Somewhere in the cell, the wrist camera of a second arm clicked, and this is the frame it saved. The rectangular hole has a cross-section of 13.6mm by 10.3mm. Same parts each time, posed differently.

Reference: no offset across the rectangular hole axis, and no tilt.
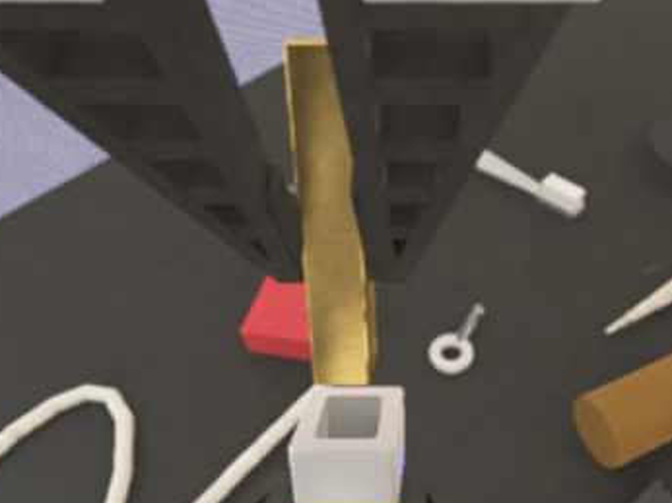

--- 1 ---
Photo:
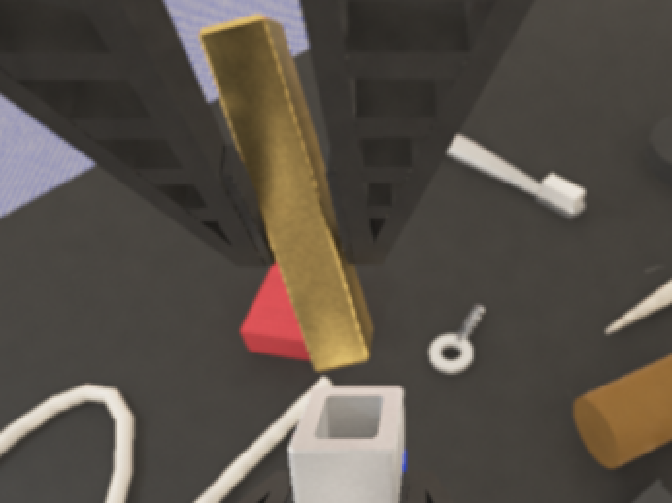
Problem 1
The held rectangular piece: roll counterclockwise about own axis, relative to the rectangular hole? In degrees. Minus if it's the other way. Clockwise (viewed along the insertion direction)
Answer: 3

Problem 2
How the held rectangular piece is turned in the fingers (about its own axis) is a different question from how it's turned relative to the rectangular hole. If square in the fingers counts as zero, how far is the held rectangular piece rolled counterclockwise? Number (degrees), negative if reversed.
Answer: 0

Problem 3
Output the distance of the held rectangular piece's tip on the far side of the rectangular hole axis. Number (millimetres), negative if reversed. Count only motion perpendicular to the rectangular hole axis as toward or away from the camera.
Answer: 0
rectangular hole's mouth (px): (350, 415)

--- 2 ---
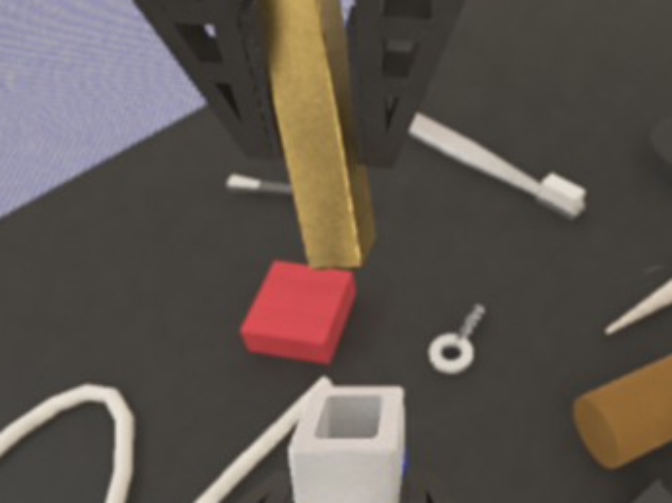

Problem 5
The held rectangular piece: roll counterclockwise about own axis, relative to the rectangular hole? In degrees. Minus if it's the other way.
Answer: -6

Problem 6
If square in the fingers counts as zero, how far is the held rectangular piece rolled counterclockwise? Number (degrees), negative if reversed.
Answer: -5

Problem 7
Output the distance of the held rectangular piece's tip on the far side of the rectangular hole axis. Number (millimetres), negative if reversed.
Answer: 9

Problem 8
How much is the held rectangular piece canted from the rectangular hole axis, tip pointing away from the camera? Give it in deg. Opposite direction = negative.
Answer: 7
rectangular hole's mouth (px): (350, 415)

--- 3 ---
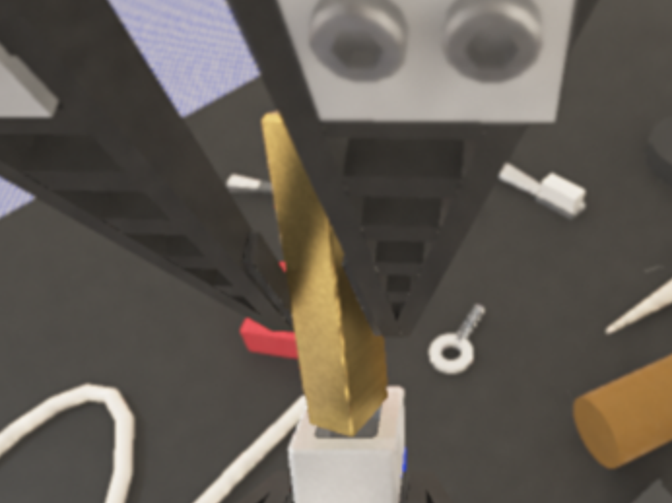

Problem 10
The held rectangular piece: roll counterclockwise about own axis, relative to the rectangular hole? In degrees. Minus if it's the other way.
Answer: -25

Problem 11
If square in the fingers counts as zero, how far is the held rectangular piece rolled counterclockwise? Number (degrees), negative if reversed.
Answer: -19

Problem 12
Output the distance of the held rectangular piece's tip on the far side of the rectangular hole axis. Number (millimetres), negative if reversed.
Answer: 0

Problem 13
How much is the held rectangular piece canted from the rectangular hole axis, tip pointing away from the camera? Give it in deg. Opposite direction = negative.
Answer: 4
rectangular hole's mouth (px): (350, 415)

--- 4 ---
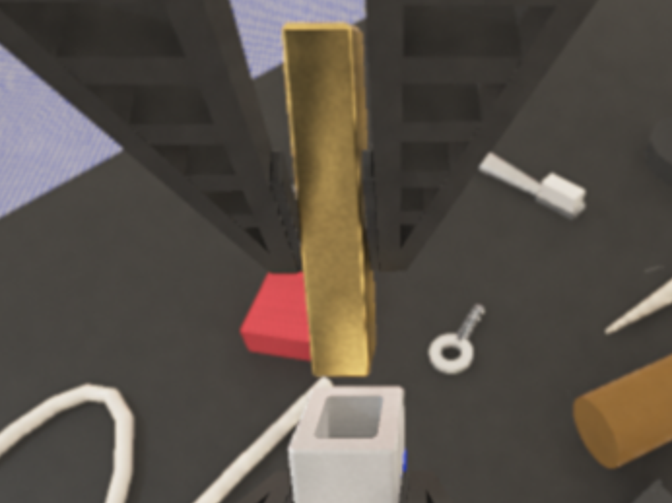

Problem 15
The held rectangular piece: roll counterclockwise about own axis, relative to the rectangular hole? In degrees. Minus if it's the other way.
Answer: 0

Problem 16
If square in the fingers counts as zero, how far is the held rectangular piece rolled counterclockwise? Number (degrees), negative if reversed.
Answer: -5

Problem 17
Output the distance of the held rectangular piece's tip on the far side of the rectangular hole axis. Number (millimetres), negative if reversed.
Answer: 0

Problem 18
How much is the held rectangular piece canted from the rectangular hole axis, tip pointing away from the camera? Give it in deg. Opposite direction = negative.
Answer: 0
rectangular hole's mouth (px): (350, 415)
